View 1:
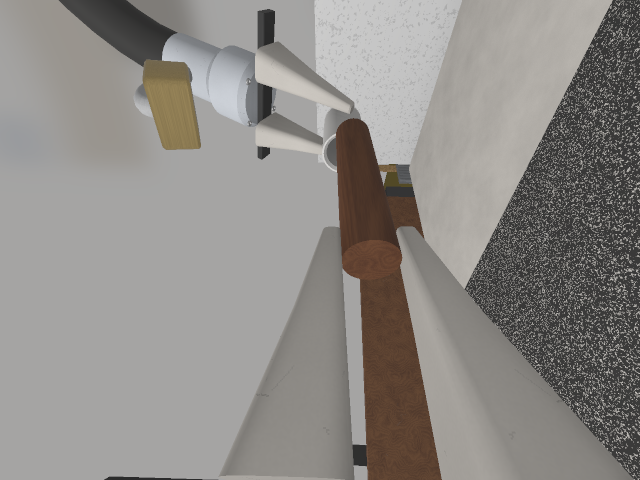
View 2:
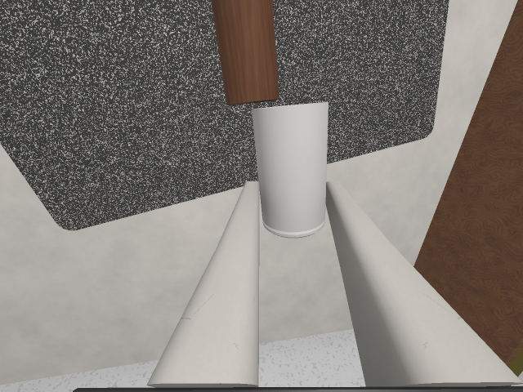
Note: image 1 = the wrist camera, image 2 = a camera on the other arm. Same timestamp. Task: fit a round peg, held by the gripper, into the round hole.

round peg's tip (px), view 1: (352, 135)
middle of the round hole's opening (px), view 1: (344, 153)
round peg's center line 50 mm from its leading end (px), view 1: (358, 174)
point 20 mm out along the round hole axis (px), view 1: (344, 168)
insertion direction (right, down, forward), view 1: [0.04, -0.71, 0.70]
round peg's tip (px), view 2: (253, 102)
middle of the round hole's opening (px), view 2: (289, 105)
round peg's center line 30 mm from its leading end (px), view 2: (243, 16)
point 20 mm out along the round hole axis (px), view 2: (287, 50)
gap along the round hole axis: 2.6 mm
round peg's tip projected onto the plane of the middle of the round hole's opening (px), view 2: (253, 108)
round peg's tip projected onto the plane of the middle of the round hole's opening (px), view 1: (352, 133)
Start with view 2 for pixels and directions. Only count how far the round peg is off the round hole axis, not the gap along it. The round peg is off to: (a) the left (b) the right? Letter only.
a
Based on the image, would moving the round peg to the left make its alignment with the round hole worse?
Yes
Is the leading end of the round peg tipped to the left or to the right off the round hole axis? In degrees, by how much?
right, 1°
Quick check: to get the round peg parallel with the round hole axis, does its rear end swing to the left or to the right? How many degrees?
right, 1°
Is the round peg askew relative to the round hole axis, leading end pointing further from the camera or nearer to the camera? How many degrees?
nearer, 1°
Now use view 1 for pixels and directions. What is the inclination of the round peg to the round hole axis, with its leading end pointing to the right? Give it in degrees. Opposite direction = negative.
-1
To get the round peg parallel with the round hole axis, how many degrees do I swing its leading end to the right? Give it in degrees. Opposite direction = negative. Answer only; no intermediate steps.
1
